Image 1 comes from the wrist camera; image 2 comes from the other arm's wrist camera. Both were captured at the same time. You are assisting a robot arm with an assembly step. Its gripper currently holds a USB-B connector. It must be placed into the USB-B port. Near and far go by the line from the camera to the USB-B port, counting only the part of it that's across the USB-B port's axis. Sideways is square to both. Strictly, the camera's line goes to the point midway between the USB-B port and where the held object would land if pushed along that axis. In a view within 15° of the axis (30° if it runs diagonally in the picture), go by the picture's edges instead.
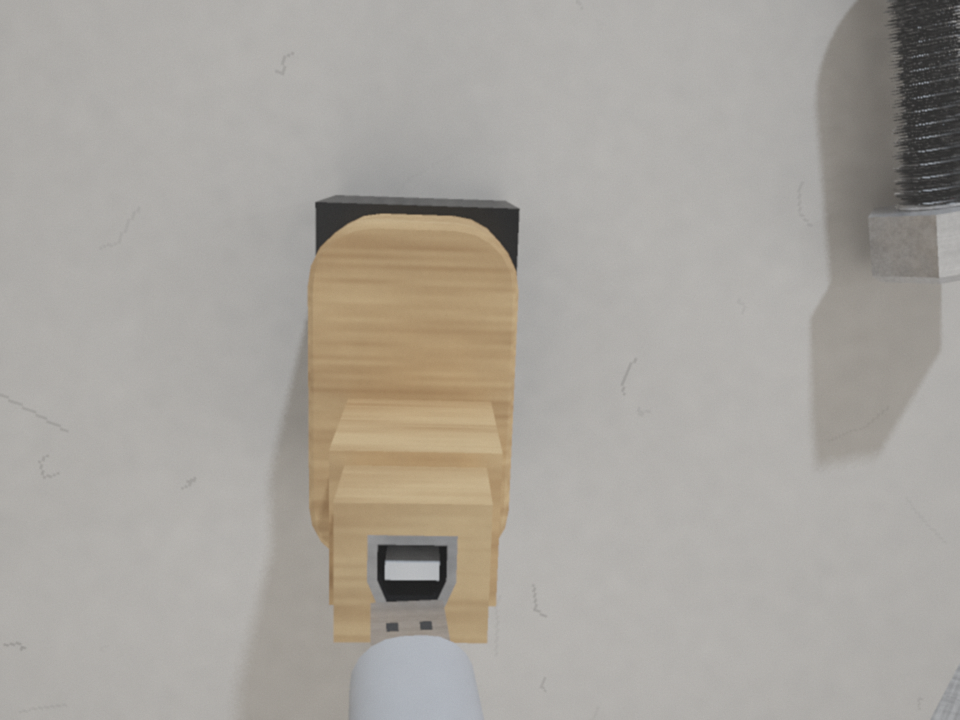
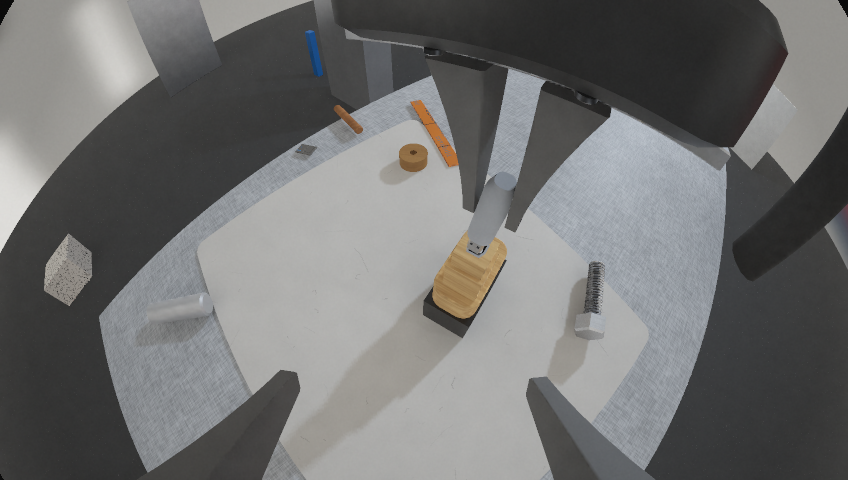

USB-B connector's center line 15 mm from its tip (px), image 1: [413, 710]
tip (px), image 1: [406, 630]
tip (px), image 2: [475, 245]
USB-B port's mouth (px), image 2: [476, 247]
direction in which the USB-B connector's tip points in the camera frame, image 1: [-0.13, -0.22, 0.97]
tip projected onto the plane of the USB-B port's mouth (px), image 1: [408, 601]
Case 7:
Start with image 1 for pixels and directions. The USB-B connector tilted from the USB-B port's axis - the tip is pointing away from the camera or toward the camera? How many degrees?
0 degrees
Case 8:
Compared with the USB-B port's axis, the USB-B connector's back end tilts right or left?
right
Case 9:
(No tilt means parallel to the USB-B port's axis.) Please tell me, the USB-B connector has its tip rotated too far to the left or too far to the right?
Too far to the left.
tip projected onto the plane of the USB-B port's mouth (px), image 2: [473, 252]
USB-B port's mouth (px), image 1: [411, 574]
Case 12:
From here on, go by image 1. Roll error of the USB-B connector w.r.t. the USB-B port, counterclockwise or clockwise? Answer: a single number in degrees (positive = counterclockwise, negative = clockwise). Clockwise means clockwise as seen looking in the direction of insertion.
+1
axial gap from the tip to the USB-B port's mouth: 7 mm
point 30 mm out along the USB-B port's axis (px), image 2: [488, 212]
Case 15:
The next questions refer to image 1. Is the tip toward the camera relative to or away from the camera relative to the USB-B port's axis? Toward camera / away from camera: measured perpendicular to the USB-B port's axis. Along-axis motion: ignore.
away
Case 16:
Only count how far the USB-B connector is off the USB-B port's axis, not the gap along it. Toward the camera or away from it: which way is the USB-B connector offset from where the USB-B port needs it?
Away
